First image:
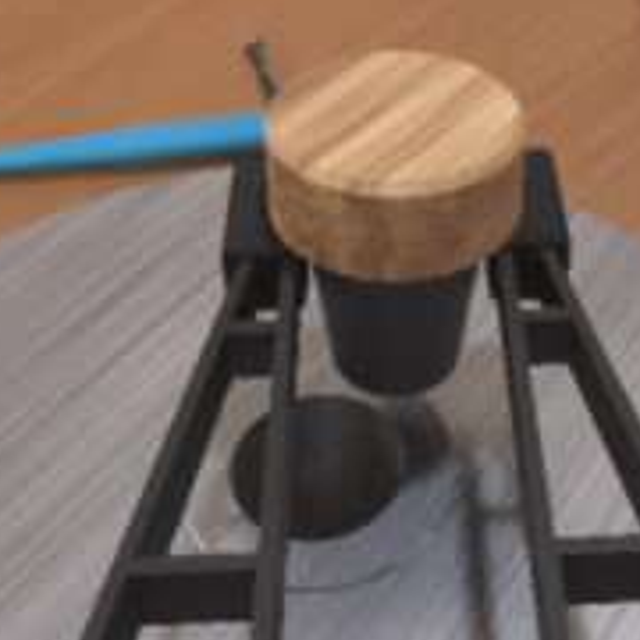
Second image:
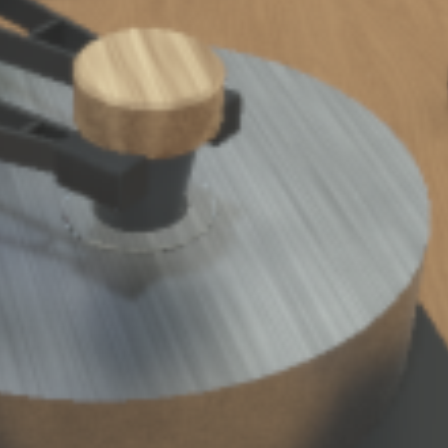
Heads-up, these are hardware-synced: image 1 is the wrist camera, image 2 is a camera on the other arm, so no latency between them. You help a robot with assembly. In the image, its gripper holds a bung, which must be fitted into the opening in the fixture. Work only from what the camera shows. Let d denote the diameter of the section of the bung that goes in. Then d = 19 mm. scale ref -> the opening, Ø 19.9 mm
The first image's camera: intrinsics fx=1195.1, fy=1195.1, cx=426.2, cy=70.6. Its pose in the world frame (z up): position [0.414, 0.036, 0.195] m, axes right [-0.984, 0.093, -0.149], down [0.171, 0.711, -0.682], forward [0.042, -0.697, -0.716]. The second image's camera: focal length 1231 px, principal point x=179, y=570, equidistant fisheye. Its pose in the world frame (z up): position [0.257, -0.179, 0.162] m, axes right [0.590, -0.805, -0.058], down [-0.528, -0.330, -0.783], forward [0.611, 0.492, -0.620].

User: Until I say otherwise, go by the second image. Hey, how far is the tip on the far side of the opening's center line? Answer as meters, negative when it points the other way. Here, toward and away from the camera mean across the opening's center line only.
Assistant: -0.013

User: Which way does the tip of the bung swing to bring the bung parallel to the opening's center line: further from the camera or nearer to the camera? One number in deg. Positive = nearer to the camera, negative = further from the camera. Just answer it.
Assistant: 4

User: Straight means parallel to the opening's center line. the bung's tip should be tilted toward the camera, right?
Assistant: yes

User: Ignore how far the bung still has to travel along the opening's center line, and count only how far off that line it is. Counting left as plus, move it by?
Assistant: 1 mm

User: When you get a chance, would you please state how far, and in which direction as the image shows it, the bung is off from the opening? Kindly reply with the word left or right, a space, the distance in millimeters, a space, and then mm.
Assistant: right 1 mm
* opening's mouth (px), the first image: x=317, y=463
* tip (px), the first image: x=395, y=349
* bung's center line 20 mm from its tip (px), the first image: x=395, y=209
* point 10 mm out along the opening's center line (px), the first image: x=311, y=404
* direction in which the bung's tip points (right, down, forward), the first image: [-0.01, 0.86, 0.51]
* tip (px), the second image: x=144, y=205
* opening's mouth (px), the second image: x=139, y=204
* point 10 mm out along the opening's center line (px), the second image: x=139, y=163
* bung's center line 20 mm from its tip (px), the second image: x=147, y=121
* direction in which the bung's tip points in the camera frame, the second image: [-0.05, 0.56, 0.83]
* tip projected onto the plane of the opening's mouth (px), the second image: x=144, y=241
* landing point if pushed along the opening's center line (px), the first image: x=397, y=399

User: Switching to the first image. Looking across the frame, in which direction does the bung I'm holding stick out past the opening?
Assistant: To the right.

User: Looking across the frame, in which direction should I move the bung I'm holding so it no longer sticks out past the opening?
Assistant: To the left.
